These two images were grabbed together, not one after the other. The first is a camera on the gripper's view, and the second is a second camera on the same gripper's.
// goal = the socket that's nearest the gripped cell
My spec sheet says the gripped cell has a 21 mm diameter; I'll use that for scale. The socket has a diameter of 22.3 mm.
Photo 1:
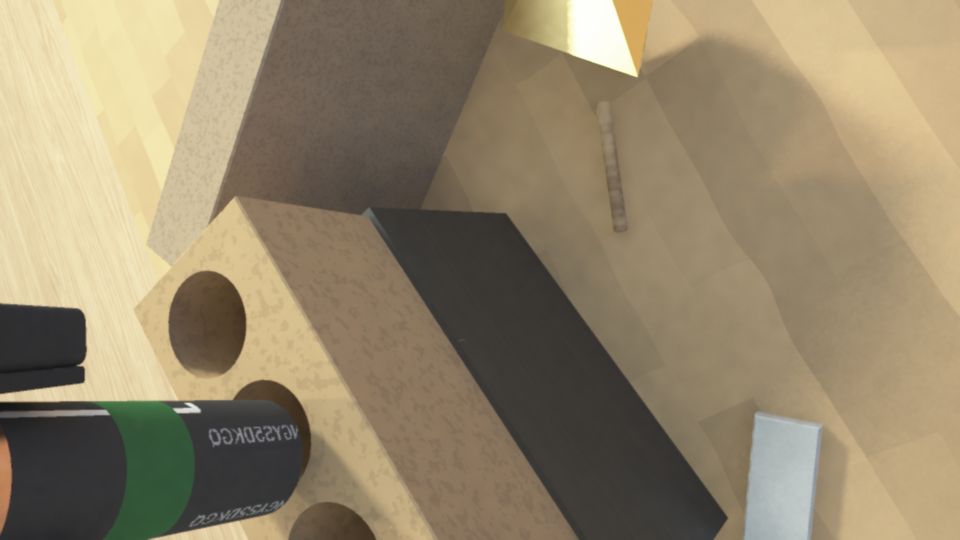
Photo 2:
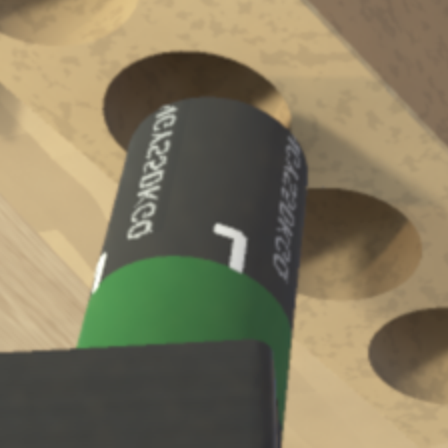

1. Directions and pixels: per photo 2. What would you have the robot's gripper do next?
Swing the gripped cell's tail end 7 degrees away from the camera, pivoting on its leading end. Shift the gripped cell 3.3 mm left and 2.1 mm towards the camera. Then push it straight in.
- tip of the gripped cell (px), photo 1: (259, 456)
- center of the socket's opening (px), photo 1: (266, 437)
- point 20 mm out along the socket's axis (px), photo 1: (181, 458)
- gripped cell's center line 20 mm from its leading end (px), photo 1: (171, 466)
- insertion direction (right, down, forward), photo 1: [0.45, 0.03, 0.89]
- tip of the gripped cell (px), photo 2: (217, 166)
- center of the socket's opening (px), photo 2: (196, 118)
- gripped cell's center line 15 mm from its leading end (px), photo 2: (200, 261)
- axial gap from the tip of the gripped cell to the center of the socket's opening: 4.8 mm
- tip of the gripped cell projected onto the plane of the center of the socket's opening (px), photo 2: (222, 135)
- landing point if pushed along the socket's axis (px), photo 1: (277, 451)
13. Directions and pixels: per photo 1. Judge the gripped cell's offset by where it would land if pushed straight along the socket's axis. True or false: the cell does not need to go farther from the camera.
False
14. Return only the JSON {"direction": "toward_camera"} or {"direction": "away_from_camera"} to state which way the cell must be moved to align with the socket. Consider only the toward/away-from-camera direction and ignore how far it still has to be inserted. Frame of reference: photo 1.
{"direction": "away_from_camera"}
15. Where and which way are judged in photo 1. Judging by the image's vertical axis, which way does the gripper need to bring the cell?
Up
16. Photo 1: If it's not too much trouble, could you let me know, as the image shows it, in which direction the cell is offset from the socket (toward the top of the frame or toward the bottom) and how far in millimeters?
Toward the bottom of the frame, 3.3 mm
